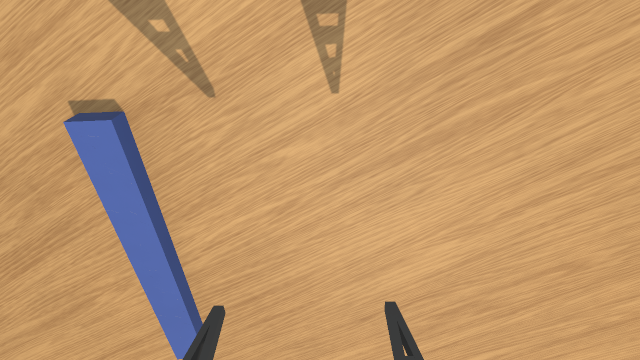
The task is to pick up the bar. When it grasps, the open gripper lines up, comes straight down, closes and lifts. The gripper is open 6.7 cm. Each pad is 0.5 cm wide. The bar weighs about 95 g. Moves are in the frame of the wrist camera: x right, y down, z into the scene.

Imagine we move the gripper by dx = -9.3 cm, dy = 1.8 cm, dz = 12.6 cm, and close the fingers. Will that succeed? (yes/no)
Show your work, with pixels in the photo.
Open fingertips: [154, 269] and [237, 267]
Their height above the table: 1.0 cm
Way in: a finger hits the bar at [145, 271].
Answer: no

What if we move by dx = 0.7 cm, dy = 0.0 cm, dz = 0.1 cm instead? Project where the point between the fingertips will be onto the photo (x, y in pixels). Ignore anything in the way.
[321, 306]

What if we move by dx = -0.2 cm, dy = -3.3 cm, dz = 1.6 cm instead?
[302, 222]
